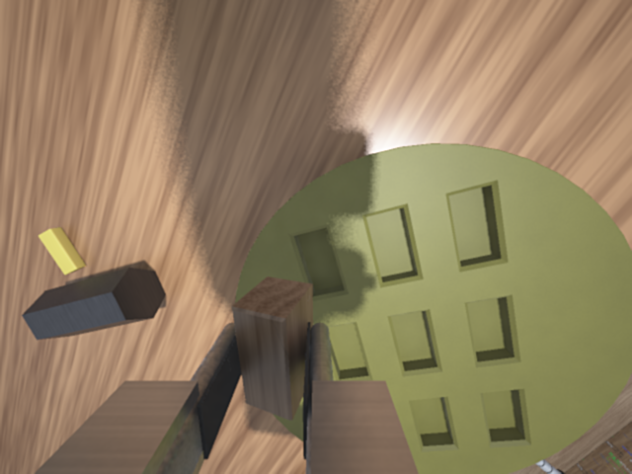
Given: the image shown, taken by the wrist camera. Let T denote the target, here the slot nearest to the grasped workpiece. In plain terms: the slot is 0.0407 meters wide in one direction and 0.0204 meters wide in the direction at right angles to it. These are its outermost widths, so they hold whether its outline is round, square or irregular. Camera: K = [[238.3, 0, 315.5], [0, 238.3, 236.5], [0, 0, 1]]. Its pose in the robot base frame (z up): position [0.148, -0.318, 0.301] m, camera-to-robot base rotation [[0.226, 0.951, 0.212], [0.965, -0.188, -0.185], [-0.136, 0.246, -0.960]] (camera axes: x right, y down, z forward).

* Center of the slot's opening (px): x=319, y=264
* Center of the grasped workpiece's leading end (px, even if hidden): x=292, y=323
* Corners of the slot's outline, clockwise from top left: x=293, y=236, x=326, y=228, x=344, y=291, x=312, y=298
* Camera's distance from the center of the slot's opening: 14.3 cm
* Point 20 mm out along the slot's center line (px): x=314, y=278
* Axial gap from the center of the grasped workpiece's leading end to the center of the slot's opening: 5.44 cm
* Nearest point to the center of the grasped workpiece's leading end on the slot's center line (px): x=301, y=316
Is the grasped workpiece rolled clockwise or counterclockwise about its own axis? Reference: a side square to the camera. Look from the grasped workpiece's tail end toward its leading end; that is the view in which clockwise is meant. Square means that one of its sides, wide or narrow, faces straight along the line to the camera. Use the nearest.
Counterclockwise
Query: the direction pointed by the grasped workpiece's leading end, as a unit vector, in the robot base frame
[-0.01, 0.22, -0.98]
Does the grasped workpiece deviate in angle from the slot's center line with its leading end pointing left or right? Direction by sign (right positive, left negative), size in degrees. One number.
10.5
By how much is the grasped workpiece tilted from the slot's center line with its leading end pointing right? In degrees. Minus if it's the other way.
10.5
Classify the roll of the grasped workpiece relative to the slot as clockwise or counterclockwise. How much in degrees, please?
16.2° clockwise
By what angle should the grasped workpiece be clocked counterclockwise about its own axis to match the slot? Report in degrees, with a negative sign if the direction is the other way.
16.2
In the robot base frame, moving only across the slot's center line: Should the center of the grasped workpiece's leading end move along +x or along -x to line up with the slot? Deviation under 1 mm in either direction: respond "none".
-x
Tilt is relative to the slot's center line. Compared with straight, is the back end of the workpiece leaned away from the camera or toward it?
Away from the camera
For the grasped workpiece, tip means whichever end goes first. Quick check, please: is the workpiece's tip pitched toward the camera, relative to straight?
Yes
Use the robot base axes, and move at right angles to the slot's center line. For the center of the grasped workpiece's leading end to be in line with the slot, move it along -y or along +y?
+y
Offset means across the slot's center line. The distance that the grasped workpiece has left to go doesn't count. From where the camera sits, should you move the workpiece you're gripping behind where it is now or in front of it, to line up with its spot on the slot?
In front
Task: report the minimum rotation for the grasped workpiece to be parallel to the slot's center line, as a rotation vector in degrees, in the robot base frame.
[-13, -1, 0]
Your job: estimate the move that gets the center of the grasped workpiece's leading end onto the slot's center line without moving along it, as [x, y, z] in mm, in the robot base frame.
[-2.6, 4.2, 0.0]
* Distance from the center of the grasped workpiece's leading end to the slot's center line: 0.50 cm
